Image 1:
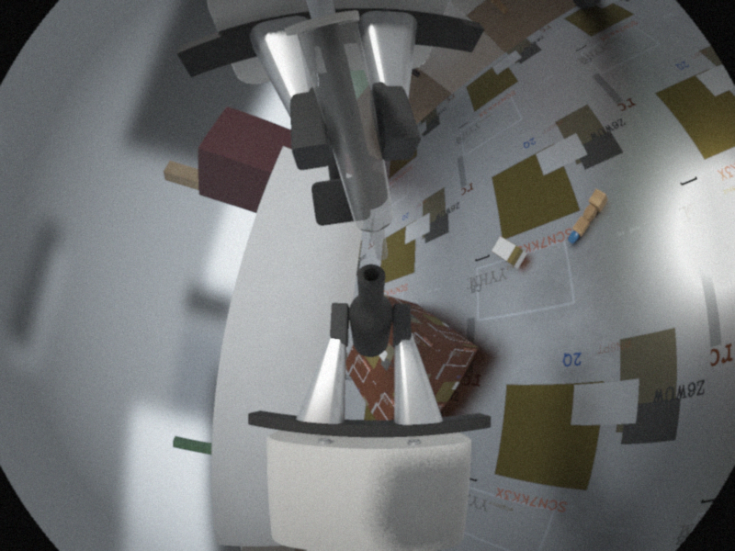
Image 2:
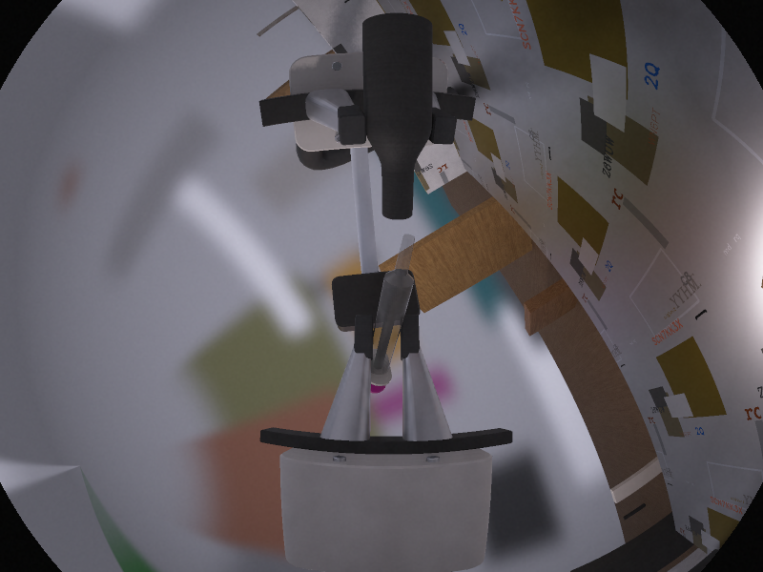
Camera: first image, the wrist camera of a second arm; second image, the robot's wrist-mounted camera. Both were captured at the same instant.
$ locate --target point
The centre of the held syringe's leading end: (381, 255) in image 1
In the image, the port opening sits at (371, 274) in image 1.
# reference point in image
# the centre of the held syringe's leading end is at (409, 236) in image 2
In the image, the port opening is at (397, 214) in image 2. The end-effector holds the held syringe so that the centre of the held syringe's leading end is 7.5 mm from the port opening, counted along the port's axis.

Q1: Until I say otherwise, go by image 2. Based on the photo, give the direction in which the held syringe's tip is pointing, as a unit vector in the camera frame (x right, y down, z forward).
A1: [0.16, -0.81, -0.56]
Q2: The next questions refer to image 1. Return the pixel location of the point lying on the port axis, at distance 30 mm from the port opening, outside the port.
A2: (371, 213)
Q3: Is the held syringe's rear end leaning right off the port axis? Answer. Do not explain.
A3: No
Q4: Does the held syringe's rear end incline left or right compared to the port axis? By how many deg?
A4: 10° left
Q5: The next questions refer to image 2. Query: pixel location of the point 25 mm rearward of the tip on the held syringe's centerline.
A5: (396, 291)
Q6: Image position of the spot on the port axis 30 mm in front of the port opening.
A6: (396, 283)
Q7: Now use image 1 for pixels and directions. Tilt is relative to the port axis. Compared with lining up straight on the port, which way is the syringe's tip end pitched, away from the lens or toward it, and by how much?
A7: Away from the lens, 2°
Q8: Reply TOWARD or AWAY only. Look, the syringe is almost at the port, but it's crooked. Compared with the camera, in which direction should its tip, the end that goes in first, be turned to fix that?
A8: TOWARD
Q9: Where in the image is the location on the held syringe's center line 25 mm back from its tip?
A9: (370, 202)
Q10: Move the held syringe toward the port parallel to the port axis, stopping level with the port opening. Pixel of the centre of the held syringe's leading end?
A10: (381, 267)
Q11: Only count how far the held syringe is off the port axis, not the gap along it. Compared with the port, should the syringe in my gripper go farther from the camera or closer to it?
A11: It should go closer to the camera.
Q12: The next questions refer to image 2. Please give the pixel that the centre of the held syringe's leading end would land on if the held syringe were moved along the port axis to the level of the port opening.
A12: (410, 217)
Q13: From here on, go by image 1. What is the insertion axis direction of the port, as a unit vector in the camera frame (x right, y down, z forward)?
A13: [0.01, 0.58, 0.81]
